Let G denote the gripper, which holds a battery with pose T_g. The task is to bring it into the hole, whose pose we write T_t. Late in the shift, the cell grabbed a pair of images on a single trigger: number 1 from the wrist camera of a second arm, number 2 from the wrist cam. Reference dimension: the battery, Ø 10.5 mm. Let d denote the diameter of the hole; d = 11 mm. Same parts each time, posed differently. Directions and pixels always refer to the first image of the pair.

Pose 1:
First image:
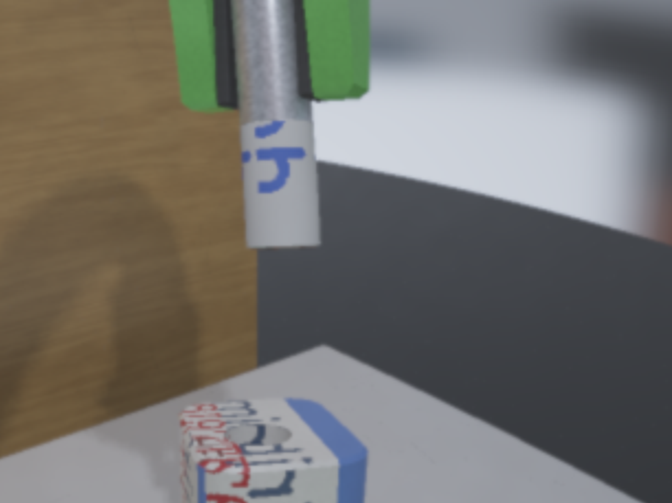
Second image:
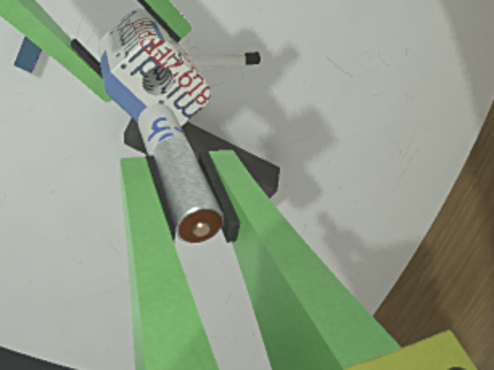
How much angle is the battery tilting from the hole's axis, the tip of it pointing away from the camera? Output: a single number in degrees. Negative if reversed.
-1

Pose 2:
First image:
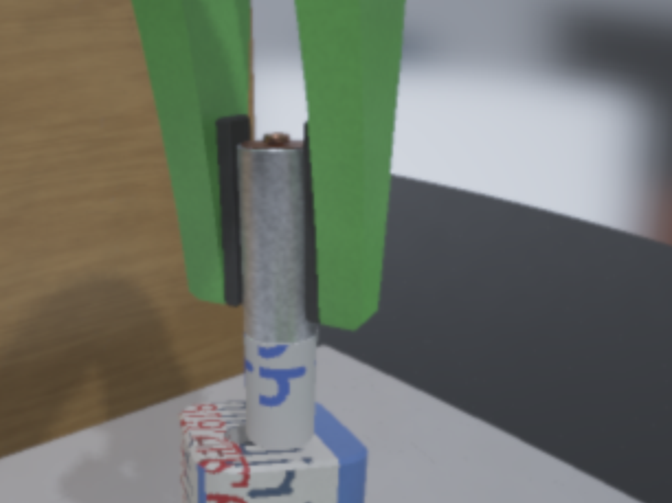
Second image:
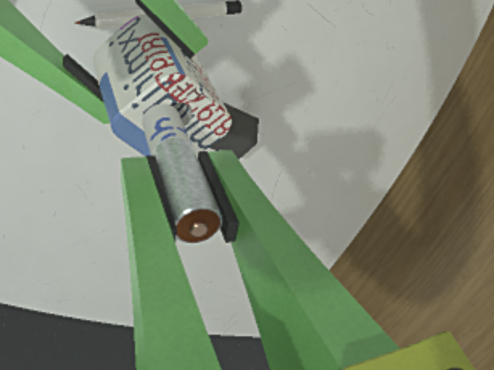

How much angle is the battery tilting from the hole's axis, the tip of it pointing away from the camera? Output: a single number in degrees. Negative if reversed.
13

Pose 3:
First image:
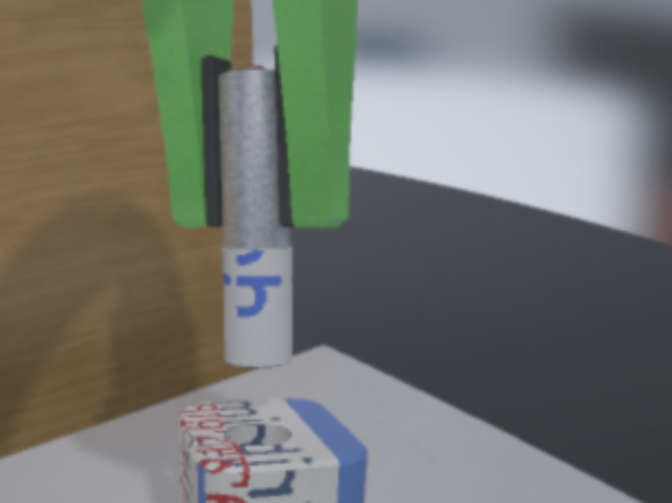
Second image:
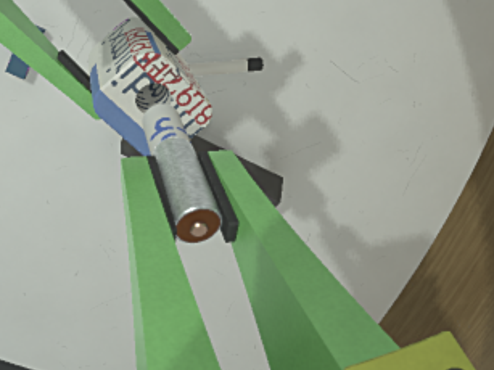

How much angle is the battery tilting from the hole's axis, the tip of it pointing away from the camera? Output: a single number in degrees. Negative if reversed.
0

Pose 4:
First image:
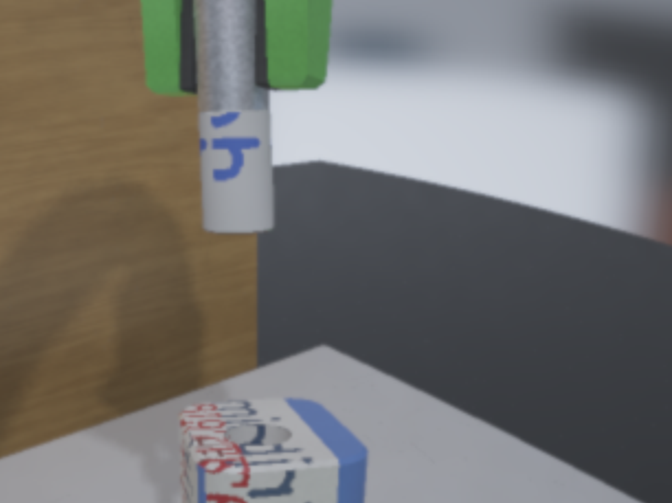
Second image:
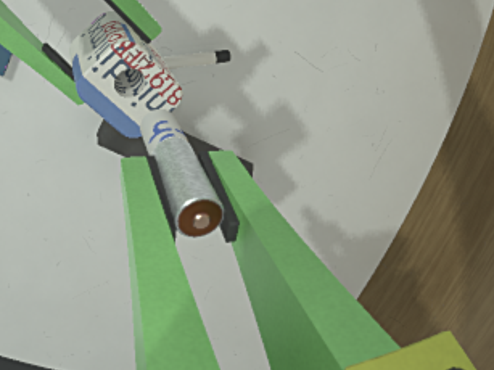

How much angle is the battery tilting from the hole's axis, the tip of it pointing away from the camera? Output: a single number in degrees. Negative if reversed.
6
